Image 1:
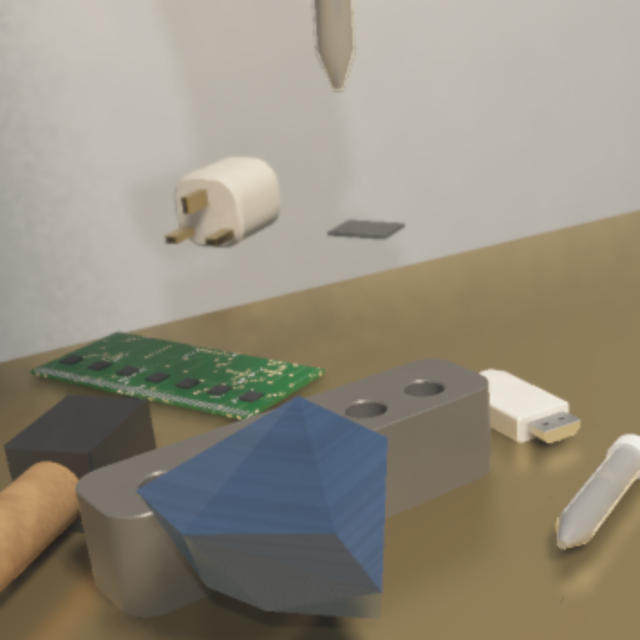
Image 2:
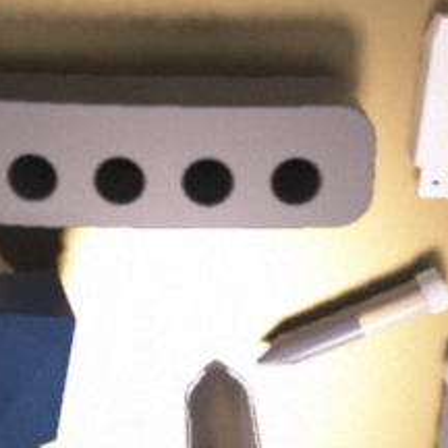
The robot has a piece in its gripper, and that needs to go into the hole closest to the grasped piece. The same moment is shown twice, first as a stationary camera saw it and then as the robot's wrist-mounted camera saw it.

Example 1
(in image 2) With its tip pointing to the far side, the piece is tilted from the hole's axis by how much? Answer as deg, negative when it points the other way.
-1
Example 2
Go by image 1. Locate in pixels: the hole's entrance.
(365, 408)
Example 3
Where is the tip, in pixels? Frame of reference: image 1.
(337, 91)
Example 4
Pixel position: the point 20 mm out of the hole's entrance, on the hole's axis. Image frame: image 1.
(359, 339)
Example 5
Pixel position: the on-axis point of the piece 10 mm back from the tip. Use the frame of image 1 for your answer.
(335, 47)
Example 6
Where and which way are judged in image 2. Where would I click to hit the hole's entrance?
(208, 182)
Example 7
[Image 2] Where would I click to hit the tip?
(215, 365)
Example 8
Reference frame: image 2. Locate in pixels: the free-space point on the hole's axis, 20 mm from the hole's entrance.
(209, 214)
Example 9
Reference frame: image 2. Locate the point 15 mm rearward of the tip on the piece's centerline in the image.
(221, 421)
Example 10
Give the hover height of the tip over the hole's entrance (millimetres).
83.4
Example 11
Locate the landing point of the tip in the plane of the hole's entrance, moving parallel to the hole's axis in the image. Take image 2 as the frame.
(208, 179)
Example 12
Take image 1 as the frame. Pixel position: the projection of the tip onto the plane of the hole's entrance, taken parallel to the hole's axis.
(364, 408)
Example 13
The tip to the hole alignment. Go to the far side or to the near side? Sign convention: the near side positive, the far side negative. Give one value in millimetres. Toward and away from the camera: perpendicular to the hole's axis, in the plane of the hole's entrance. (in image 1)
0.5
